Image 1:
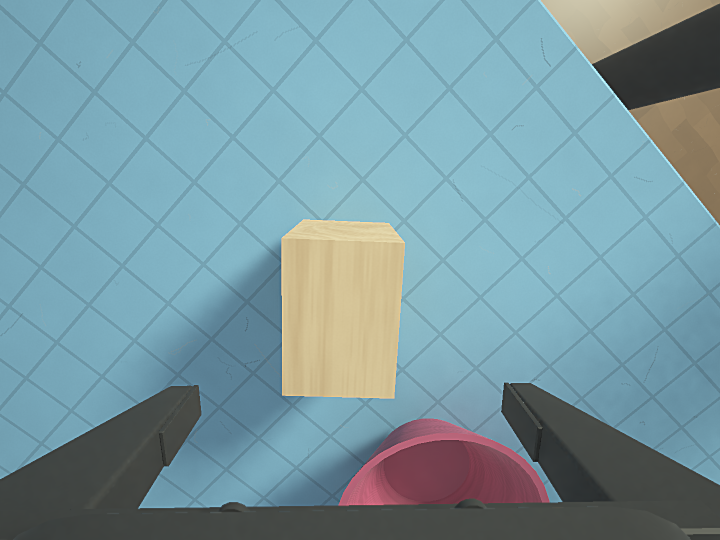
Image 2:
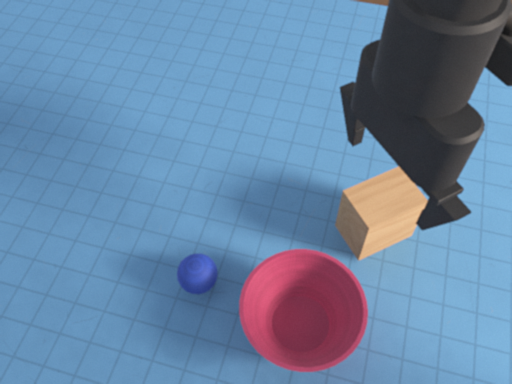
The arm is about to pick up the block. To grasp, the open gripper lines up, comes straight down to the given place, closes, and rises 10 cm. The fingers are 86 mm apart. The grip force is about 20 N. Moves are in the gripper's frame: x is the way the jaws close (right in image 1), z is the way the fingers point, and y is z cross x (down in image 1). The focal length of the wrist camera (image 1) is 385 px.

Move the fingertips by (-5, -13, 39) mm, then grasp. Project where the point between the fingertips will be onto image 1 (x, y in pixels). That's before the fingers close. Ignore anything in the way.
(340, 308)

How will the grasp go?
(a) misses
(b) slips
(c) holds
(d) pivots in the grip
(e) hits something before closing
c
